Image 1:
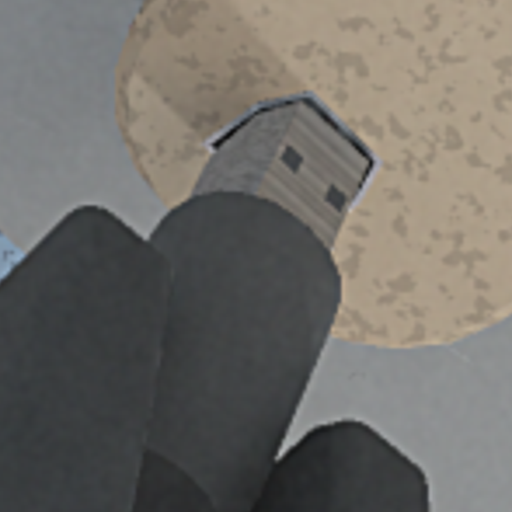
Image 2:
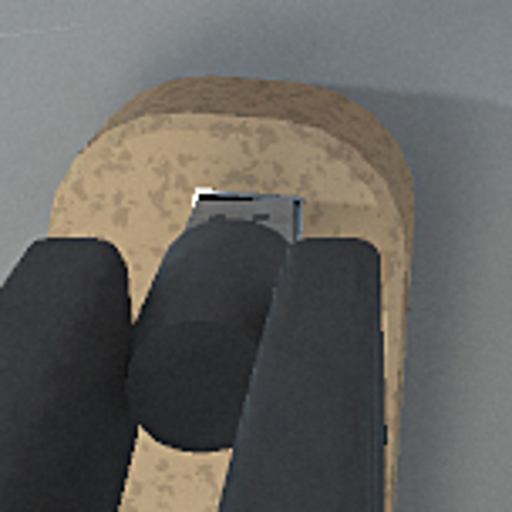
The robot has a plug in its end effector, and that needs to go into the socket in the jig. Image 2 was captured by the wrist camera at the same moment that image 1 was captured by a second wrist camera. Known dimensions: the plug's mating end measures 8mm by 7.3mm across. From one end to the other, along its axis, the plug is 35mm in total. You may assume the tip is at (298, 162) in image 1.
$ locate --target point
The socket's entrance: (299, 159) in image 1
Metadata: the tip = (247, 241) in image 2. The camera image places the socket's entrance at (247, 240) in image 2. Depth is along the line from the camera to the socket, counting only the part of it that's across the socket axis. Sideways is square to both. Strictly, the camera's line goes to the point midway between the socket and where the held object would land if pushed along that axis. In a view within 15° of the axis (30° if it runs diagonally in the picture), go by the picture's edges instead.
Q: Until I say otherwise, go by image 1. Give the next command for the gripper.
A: Turn the plug 5° clockwise, as seen from its tail end. Then guide it straight in.
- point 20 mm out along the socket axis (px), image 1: (219, 355)
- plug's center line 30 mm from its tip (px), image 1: (155, 459)
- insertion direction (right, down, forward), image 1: [0.14, -0.56, 0.82]
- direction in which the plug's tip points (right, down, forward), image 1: [0.16, -0.53, 0.83]
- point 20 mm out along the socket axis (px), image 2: (212, 315)
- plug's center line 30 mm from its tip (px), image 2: (207, 362)
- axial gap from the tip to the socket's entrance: 0.3 mm
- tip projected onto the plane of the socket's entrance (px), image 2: (247, 240)
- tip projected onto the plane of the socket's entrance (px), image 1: (299, 159)
